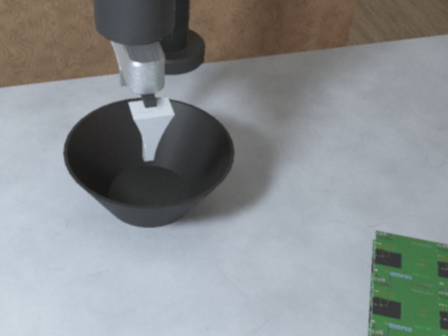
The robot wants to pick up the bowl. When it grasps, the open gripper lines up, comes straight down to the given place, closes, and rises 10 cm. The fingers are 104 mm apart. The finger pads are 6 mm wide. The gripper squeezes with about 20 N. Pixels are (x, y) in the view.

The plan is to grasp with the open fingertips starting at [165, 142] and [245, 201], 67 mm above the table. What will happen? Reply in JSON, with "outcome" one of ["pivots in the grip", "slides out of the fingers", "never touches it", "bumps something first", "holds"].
{"outcome": "never touches it"}
